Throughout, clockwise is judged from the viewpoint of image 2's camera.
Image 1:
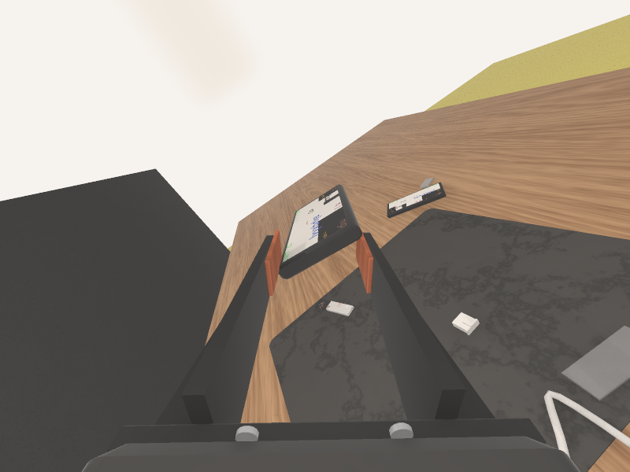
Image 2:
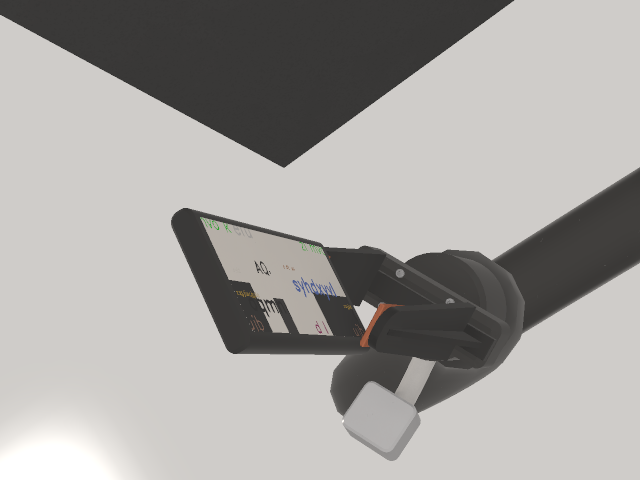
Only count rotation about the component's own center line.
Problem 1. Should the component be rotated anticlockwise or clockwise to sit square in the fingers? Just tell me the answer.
anticlockwise

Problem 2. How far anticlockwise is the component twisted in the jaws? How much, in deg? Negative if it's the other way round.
-31
